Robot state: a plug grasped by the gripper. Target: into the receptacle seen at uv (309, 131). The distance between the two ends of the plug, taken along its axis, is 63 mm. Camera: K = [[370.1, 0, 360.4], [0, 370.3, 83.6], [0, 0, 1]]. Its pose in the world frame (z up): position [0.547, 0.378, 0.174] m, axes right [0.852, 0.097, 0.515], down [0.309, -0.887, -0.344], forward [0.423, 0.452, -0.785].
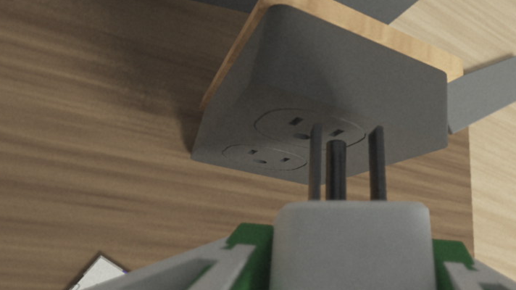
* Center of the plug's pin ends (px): (341, 134)
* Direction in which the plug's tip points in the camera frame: [-0.02, -0.91, 0.40]
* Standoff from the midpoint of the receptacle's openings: 8.7 mm
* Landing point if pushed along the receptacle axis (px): (345, 99)
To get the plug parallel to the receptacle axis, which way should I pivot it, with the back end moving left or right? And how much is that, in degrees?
Left, 7 deg
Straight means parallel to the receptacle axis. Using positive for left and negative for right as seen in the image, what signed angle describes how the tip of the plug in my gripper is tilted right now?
7°
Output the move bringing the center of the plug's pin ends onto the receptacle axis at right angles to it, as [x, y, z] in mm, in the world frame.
[3.1, 0.0, -27.9]
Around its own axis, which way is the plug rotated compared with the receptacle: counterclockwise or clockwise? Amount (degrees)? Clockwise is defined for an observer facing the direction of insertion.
Counterclockwise, 17 deg
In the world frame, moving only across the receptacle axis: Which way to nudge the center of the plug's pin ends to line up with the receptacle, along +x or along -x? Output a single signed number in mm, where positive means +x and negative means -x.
3.1
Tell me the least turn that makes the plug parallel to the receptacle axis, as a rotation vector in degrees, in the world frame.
[1, 0, -8]
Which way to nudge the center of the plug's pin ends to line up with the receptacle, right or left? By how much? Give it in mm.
Left, 8.1 mm
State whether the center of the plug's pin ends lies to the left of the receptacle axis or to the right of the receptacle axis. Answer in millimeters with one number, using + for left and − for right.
-8.1
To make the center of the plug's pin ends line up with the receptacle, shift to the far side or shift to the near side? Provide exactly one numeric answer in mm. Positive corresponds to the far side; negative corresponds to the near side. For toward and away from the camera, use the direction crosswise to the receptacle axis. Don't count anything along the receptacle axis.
26.9
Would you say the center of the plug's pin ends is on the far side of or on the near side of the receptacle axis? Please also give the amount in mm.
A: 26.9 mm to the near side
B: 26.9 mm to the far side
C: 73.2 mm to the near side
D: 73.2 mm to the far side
A
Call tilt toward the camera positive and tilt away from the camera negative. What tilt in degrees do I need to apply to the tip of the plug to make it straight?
-2°
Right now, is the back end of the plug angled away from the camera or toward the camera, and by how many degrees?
Away from the camera, 2 degrees
